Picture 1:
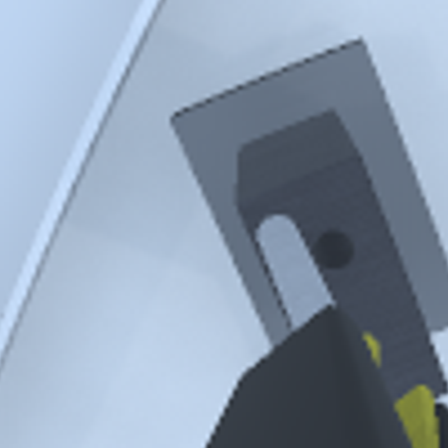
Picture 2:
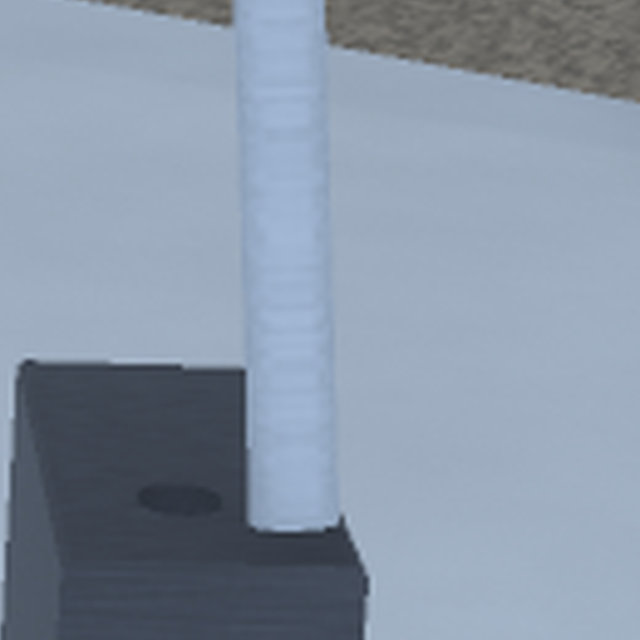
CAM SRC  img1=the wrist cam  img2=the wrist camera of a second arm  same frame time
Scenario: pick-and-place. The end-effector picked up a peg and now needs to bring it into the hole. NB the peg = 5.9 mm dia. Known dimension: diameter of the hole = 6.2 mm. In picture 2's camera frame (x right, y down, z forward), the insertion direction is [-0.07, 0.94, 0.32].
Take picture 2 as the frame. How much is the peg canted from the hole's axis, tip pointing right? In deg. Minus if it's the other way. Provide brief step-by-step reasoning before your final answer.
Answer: Tip at [294, 523]
30 mm back along its center line: [281, 66]
If it were straight, that would be at [333, 79]
The difference has a component of 52.5 px left
At about 15.64 px/mm, that's 52.5 / 15.64 = 3.4 mm
Its rear end leans asin(3.4 / 30) = 7° that way, so its tip points right
Answer: 7
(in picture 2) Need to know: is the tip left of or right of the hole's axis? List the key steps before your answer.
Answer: Tip at [294, 523], hole at [180, 499]
Gap along the axis ≈ 0.8 mm
Pushed straight in, it lands at [293, 534]
Its miss has a component of 115.9 px right
Scale that way ≈ 15.02 px/mm
Offset = 115.9 / 15.02 = 7.7 mm
Answer: right
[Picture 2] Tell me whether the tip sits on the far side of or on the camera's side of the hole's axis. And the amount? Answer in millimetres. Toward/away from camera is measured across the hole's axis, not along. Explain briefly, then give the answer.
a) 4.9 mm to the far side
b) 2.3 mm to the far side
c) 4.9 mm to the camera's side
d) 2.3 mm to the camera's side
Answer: Picture 2: tip at [294, 523], hole at [180, 499]
Picture 1: tip at [276, 233], hole at [334, 250]
Let g be the gap along the axis, d the offset away from picture 2's camera, and s the offset to the right in picture 2
s ≈ 7.7 mm
In picture 2 it looks -1.0 mm out along the axis: 0.94 g + 0.34 d - 0.01 s = -1.0
In picture 1 it looks -4.8 mm out along the axis: 0.28 g + 0.96 d - 0.04 s = -4.8
Solving: g = 0.8 mm, d = -4.9 mm
Answer: c
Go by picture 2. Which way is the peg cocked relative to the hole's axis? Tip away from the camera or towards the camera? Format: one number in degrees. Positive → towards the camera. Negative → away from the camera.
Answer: 11
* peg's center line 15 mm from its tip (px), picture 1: [296, 276]
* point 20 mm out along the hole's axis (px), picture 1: [345, 290]
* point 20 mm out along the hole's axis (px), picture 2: [202, 213]
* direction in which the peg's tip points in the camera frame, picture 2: [0.04, 0.99, 0.14]
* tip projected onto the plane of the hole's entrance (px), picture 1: [276, 232]
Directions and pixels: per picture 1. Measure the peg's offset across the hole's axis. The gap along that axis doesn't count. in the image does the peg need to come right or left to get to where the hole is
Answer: right
